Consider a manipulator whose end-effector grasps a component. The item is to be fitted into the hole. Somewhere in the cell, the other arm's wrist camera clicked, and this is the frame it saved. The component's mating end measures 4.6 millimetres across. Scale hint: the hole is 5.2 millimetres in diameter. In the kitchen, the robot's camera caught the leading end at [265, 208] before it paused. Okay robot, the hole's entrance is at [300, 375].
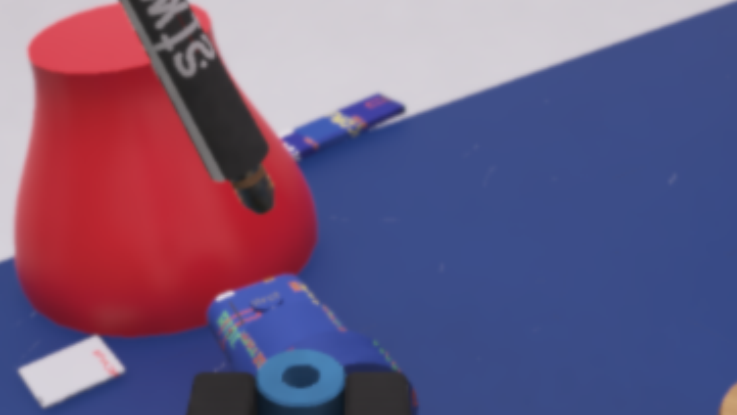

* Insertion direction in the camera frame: [0.00, 0.78, 0.62]
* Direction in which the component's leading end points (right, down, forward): [0.39, 0.70, 0.60]
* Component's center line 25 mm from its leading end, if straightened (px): [256, 8]
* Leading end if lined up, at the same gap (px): [296, 214]
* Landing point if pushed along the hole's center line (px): [272, 368]

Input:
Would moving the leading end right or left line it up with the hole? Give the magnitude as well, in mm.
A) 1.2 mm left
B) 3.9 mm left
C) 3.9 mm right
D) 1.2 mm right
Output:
C

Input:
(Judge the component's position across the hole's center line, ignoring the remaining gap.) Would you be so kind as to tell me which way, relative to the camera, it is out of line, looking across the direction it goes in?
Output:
Away from the camera

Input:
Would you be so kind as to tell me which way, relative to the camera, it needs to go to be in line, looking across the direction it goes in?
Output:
Toward the camera
